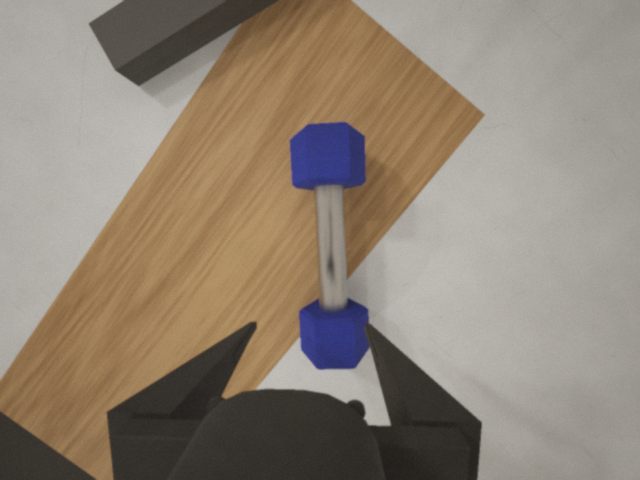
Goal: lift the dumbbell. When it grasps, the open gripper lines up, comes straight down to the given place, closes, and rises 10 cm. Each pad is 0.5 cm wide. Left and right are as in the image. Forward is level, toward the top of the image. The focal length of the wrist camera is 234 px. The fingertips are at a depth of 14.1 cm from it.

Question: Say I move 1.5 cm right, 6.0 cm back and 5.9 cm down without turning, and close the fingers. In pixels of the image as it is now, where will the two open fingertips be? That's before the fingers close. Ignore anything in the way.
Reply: [295, 359] and [369, 360]

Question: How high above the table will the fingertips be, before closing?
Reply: 2.4 cm

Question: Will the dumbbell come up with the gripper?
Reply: No.

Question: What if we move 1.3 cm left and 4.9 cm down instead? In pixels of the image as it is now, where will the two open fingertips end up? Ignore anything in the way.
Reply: [258, 296] and [338, 297]

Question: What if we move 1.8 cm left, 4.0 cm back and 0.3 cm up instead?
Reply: [228, 389] and [334, 392]
